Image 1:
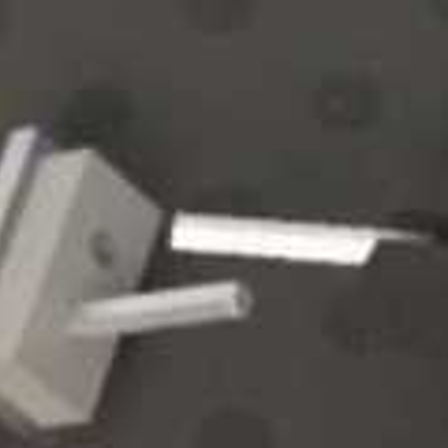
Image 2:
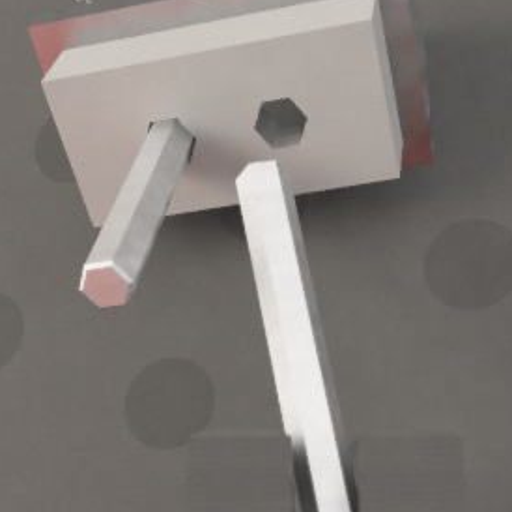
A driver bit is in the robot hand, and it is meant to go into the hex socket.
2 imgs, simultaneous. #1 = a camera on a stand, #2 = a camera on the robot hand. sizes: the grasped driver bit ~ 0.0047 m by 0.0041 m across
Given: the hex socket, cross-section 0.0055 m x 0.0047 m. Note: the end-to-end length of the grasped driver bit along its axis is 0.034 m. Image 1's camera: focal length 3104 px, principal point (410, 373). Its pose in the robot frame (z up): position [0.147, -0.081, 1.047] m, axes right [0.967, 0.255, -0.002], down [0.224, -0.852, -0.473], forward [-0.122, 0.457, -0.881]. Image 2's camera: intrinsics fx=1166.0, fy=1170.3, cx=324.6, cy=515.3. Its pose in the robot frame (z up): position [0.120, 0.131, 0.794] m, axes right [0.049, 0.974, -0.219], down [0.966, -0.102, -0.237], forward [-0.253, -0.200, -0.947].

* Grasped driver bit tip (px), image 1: (175, 232)
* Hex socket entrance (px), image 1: (105, 248)
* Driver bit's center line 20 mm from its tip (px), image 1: (330, 245)
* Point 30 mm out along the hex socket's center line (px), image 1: (280, 221)
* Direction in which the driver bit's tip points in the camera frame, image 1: [-0.99, -0.08, 0.07]
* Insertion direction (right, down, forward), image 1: [-0.79, 0.09, 0.61]
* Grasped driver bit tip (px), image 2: (261, 173)
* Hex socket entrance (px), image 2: (281, 123)
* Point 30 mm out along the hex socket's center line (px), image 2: (236, 279)
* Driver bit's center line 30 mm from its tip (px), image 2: (327, 491)
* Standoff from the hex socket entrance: 13 mm
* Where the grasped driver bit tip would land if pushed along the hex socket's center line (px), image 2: (278, 114)
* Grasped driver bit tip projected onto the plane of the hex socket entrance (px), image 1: (100, 244)
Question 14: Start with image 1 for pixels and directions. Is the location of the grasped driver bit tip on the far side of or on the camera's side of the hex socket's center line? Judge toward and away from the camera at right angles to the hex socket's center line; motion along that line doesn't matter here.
Camera's side
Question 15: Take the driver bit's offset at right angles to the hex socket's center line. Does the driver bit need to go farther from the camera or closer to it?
Farther from the camera, by 1 mm.
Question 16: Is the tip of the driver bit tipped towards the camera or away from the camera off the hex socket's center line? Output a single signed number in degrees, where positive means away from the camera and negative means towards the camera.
-33
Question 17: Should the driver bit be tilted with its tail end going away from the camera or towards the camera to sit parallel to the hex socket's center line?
Towards
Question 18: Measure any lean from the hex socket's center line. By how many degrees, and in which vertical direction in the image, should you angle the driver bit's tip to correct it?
13° down
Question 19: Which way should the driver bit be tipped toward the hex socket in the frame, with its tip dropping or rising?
dropping
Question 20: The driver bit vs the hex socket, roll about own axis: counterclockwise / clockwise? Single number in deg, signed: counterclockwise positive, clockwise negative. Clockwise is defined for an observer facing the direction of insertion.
-13
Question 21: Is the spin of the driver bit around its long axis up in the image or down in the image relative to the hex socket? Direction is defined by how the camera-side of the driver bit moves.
Up
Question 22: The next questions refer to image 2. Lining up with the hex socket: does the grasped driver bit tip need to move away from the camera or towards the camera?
Away
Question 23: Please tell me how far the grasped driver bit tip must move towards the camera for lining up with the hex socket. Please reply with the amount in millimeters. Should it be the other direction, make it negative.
-1
